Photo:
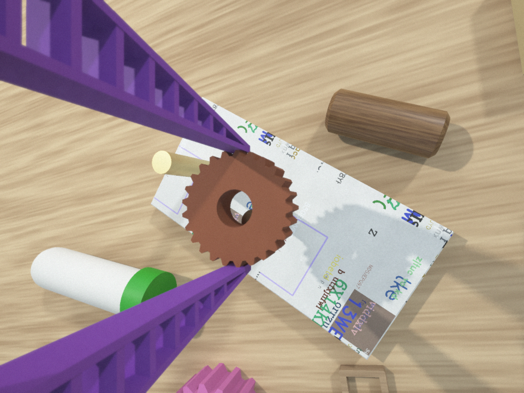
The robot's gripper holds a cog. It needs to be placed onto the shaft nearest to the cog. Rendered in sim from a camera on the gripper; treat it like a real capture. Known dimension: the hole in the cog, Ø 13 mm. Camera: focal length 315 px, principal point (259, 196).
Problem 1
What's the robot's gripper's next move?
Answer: Swing the cog's tail end 4° farther from the camera, pivoting on its leading end. Move the cog 5.9 mm down in the image. Then push it straight on.
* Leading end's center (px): (246, 207)
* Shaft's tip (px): (253, 222)
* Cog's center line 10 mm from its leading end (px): (237, 208)
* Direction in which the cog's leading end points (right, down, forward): [0.28, 0.01, 0.96]
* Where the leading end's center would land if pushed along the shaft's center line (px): (249, 207)
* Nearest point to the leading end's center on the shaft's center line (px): (250, 222)
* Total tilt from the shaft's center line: 4°
